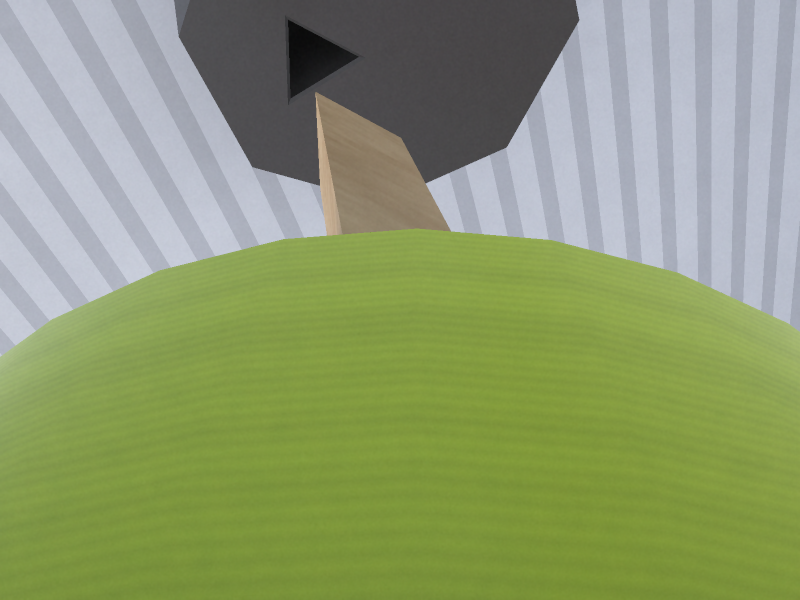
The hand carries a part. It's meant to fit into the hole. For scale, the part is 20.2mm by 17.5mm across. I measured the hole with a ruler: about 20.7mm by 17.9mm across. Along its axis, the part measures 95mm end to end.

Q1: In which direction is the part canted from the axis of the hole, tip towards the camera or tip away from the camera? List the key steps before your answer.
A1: If it were straight, the part would be seen about 30° from end-on
It's seen about 14° from end-on
Its rear end leans 30 - 14 = 16° towards the camera, so its tip points away from the camera
So: away
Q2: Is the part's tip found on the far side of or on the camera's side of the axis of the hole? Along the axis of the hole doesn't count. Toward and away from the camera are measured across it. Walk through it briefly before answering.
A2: Tip at (345, 139), hole at (313, 60)
Gap along the axis ≈ 46.0 mm
Pushed straight in, it lands at (309, 52)
Its miss has a component of 9.3 px towards the camera
Scale that way ≈ 3.8 px/mm
Offset = 9.3 / 3.8 = 2.4 mm
So: camera's side
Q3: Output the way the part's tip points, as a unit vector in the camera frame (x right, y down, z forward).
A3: [-0.13, -0.43, 0.89]
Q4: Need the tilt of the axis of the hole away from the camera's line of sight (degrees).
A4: 25
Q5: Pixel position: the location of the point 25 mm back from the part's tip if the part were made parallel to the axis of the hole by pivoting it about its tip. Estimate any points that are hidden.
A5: (372, 203)
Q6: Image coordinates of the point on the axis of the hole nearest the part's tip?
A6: (350, 149)
